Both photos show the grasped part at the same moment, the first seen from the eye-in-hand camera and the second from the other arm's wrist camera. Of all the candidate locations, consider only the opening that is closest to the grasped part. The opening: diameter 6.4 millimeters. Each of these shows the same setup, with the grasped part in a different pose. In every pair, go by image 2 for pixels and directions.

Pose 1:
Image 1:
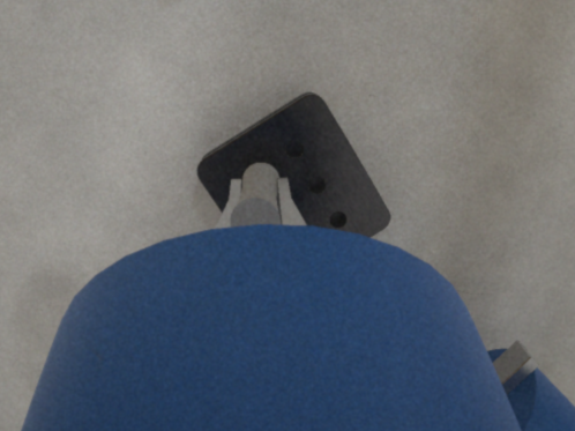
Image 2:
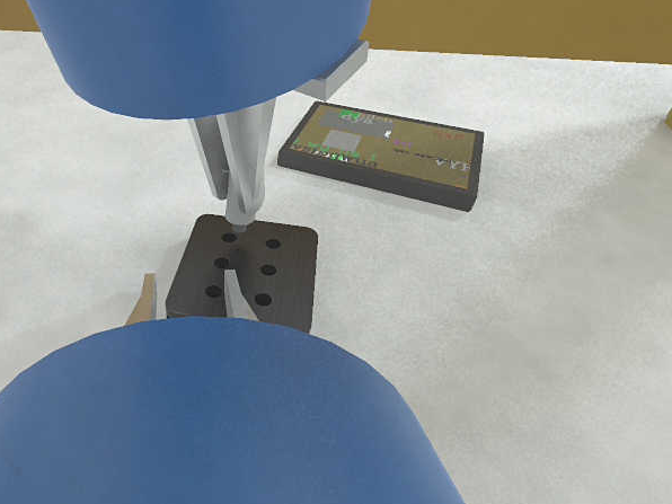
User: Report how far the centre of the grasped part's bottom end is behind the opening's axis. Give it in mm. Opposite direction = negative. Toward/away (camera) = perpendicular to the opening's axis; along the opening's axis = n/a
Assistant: -1.6

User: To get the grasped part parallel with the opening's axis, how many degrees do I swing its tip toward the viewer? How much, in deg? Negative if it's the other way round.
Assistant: -2

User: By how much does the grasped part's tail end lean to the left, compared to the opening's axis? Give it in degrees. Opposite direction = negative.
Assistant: 0

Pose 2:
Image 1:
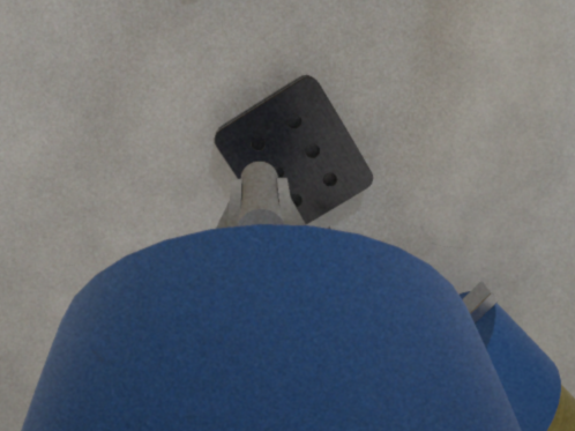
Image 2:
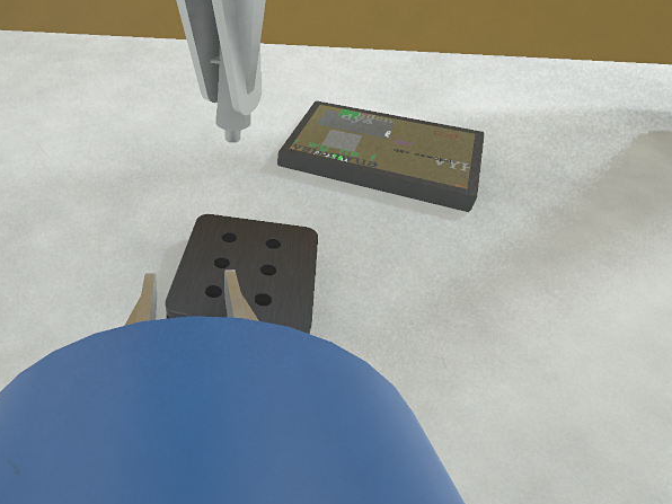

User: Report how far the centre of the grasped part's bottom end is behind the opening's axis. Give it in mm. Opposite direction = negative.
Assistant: 0.0

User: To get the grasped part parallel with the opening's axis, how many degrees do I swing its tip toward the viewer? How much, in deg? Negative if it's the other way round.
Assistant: 0

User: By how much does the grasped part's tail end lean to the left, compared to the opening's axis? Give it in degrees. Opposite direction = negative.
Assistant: 0
